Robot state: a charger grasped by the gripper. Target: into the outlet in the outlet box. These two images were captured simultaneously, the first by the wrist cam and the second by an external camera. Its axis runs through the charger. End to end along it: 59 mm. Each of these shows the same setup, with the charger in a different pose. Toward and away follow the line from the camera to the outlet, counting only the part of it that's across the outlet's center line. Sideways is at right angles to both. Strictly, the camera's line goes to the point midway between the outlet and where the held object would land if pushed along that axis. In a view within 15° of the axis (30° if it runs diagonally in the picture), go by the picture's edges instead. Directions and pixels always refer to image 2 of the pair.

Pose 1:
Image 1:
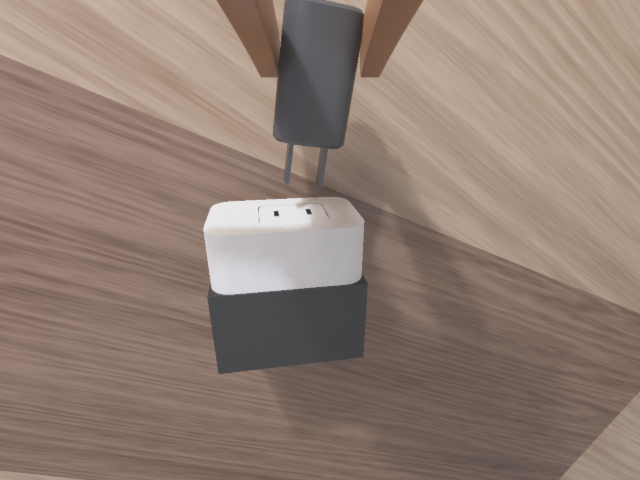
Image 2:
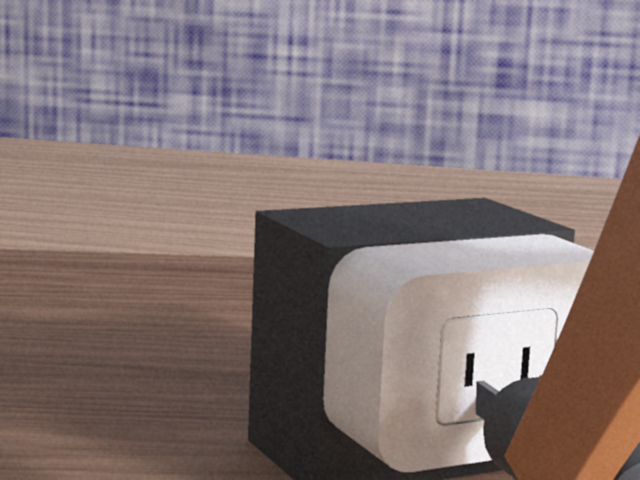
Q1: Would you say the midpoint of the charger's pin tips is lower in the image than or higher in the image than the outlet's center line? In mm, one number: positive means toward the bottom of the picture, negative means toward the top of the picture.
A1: +3.2
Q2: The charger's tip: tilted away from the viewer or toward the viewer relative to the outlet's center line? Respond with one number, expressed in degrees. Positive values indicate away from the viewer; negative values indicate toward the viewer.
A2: +8
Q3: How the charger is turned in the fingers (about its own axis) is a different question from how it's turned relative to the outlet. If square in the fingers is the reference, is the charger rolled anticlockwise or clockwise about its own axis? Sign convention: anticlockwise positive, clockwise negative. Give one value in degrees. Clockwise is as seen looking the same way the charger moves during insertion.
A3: +11
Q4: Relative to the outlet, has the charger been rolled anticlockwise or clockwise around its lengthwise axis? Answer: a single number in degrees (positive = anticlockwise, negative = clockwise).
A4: +2
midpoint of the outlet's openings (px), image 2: (497, 366)
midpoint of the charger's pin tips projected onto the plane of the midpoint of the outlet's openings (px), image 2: (478, 375)

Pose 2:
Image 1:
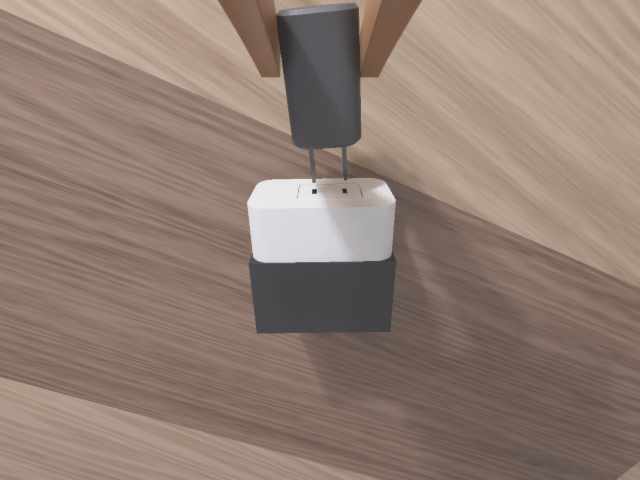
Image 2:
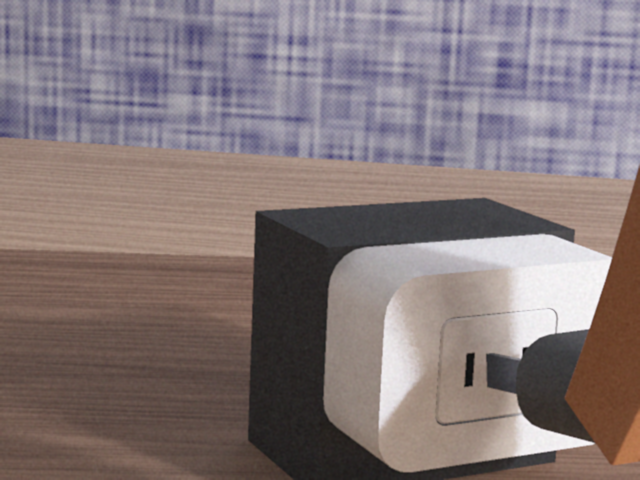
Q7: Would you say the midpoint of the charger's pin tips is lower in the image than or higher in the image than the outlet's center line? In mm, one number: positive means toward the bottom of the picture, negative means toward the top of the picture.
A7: -1.7
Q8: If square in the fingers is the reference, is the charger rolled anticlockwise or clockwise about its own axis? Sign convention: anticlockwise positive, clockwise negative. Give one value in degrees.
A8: 0
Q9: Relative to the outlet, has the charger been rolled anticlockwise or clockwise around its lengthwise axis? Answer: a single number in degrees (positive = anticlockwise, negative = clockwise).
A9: 0
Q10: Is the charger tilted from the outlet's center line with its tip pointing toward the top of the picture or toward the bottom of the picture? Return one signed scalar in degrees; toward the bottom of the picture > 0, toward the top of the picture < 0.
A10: +10
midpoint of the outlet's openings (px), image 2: (497, 366)
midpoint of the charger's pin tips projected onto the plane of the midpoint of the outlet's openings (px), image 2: (498, 356)

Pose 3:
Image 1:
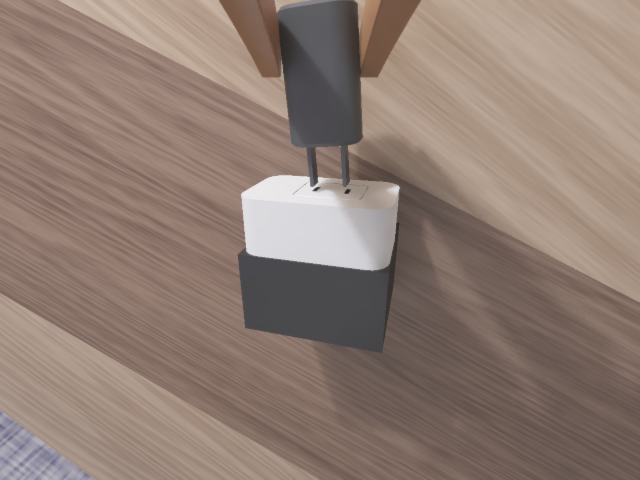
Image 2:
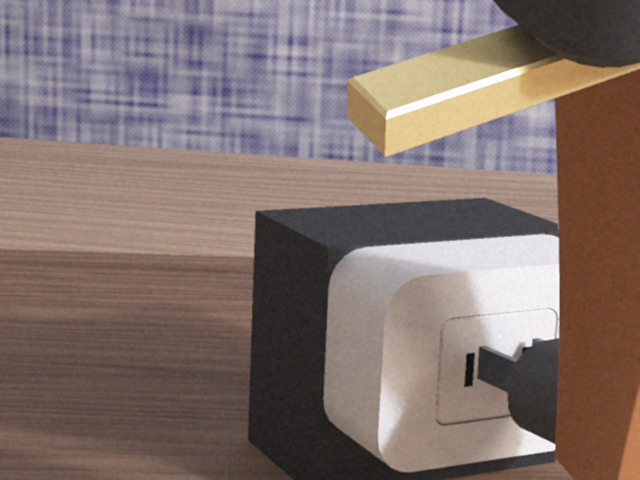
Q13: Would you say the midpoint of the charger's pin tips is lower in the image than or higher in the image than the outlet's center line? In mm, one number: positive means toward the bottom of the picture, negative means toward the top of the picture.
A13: -2.4
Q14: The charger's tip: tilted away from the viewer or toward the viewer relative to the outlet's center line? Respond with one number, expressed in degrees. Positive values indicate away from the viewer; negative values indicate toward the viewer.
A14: -4
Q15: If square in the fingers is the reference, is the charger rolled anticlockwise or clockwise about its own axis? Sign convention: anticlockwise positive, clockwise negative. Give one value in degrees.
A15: -15
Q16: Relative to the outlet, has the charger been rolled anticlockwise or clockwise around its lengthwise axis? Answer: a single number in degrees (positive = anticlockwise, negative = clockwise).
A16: 0
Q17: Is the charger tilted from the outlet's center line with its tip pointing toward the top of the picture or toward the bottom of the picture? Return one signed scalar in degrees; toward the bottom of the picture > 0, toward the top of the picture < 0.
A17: +3
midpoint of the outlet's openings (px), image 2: (497, 366)
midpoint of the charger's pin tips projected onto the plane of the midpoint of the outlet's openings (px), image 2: (498, 353)

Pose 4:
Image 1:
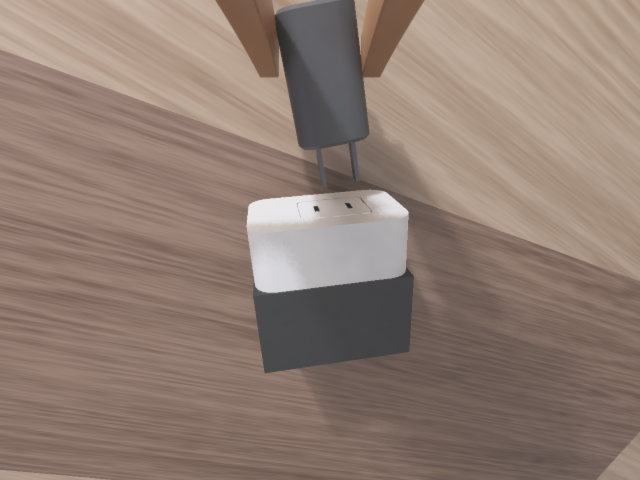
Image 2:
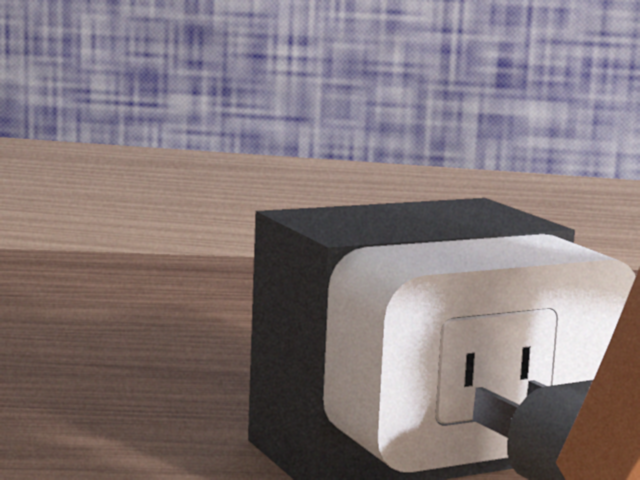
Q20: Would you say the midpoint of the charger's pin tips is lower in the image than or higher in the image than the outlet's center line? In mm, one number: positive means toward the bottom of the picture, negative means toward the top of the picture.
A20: +5.0
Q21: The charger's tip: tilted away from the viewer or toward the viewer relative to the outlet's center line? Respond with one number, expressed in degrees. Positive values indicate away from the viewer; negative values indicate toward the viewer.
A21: -6
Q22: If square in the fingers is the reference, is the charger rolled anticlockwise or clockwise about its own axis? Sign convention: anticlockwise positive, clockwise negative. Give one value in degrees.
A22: +6
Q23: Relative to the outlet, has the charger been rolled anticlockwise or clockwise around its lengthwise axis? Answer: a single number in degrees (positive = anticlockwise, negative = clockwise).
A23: -2
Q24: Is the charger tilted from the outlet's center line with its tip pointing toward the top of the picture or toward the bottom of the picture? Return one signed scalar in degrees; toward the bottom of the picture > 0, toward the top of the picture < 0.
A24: +3
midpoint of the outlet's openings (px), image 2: (497, 366)
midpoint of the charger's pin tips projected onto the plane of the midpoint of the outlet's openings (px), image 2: (478, 385)

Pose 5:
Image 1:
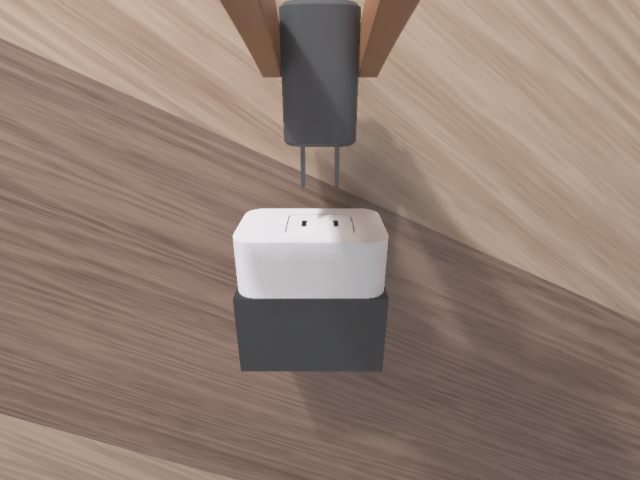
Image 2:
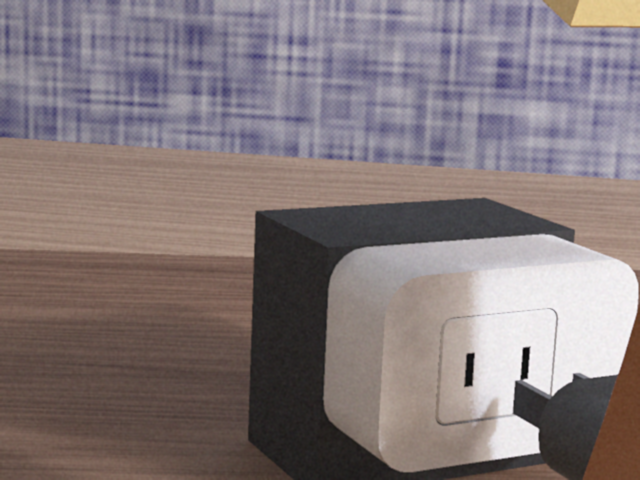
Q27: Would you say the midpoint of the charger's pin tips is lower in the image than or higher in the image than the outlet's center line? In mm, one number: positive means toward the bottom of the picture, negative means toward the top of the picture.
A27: 0.0
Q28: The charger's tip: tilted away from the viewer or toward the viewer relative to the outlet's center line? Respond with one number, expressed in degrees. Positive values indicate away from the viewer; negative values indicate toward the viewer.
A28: 0
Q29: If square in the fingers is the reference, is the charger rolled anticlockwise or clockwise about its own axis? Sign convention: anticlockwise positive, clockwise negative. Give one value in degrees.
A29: 0
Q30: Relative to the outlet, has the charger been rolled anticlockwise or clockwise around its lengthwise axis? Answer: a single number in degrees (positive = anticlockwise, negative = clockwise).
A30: 0
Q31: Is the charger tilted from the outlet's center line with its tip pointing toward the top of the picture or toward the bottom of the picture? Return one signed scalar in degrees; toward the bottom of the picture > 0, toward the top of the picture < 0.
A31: 0
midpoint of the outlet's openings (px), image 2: (497, 366)
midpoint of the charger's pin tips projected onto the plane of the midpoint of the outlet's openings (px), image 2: (497, 366)

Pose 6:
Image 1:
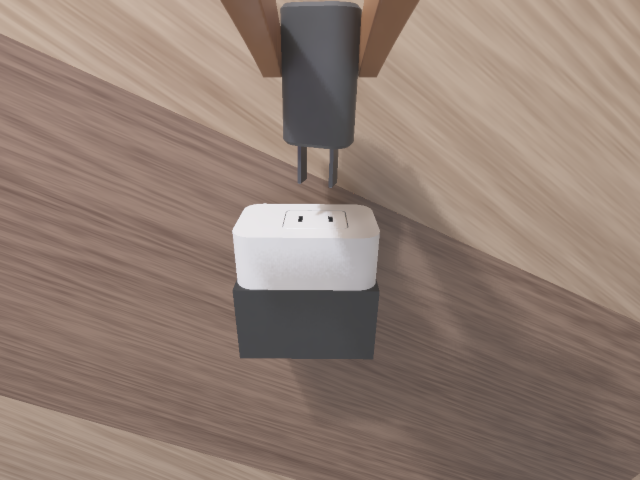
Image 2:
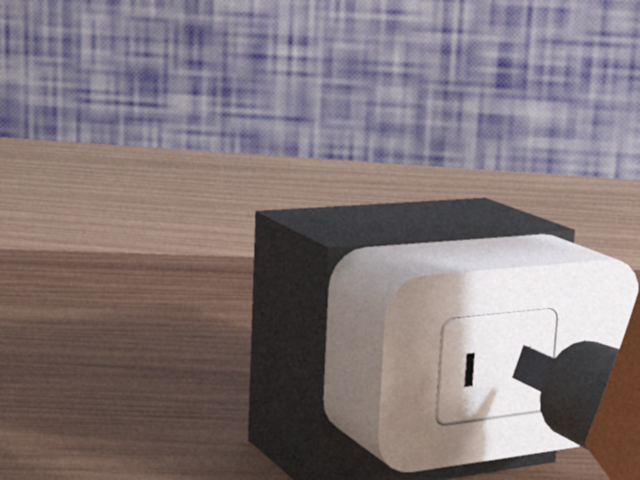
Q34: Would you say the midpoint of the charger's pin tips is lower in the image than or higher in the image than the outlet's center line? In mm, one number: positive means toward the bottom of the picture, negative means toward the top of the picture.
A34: -3.8
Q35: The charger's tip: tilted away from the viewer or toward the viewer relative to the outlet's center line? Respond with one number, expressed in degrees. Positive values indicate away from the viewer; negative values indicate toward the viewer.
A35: +2
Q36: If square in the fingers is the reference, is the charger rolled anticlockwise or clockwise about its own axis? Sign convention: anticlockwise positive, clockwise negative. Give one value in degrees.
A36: -19
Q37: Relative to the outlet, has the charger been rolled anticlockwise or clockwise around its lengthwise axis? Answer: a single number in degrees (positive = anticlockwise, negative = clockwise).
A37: -19
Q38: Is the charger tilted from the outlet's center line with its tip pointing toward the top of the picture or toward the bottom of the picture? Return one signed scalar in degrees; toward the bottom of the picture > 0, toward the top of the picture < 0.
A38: +1
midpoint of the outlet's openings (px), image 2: (497, 366)
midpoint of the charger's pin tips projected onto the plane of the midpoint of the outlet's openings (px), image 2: (496, 343)
